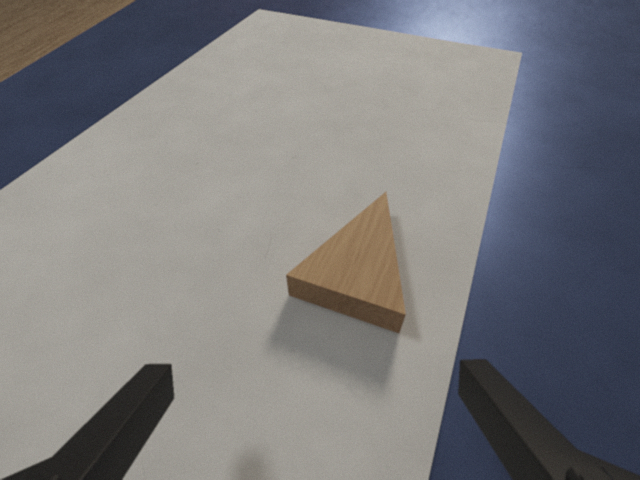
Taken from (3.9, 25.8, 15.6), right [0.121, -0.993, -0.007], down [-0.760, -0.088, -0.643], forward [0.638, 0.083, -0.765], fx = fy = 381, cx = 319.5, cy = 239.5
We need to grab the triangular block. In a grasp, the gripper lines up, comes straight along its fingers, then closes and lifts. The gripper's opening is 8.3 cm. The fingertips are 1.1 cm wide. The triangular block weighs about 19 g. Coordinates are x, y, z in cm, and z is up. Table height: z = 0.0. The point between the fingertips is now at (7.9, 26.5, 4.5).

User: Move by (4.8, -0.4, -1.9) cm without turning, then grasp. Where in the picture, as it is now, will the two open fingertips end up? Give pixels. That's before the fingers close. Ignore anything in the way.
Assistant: (239, 282) and (443, 279)

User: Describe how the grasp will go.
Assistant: The fingers miss it, and close on air.

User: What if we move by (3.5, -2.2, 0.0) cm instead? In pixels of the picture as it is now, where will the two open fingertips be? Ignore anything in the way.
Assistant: (271, 288) and (512, 285)

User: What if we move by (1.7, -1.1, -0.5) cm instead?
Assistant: (229, 340) and (484, 337)

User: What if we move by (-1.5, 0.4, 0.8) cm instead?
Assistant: (126, 427) and (456, 422)

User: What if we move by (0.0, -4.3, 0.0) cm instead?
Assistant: (318, 399) and (613, 395)

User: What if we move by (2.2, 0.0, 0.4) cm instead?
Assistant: (194, 308) and (454, 304)

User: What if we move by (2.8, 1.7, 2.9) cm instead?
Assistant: (123, 238) and (415, 235)

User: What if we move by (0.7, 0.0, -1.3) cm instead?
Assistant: (193, 373) and (445, 370)
